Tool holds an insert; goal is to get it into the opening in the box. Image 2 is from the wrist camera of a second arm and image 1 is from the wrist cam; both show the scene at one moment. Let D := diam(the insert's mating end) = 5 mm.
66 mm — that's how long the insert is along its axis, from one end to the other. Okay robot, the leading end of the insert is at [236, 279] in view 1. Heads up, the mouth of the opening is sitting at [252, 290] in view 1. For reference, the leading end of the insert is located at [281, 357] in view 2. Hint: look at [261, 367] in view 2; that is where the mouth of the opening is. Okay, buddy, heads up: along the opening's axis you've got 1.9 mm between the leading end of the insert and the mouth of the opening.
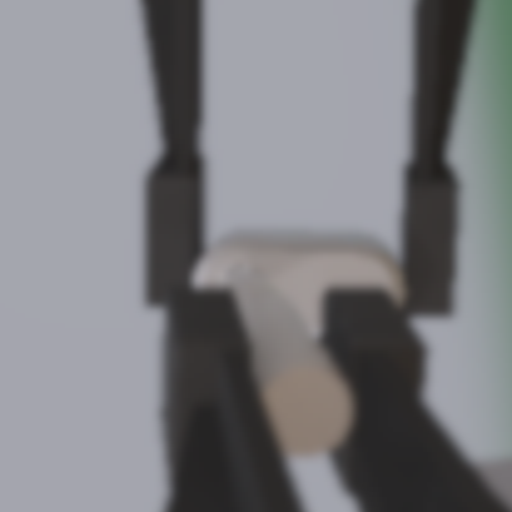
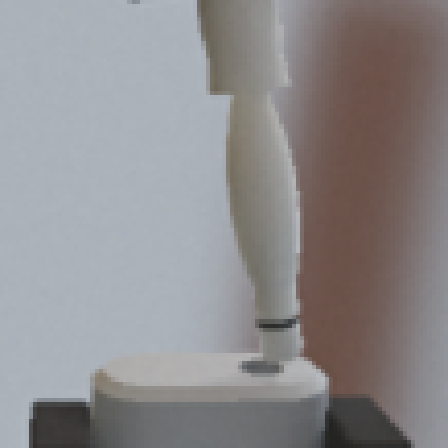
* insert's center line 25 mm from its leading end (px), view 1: [256, 318]
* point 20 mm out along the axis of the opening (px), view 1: [243, 314]
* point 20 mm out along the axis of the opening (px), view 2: [270, 203]
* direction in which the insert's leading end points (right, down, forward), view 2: [0.16, 0.96, 0.22]
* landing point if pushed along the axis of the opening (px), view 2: [280, 372]
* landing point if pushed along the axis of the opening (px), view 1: [237, 277]
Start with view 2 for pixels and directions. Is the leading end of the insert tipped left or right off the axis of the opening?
right
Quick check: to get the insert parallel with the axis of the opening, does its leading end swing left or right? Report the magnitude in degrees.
10° left
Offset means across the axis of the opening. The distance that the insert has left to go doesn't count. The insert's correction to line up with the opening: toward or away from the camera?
Away
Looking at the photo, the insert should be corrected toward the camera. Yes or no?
No
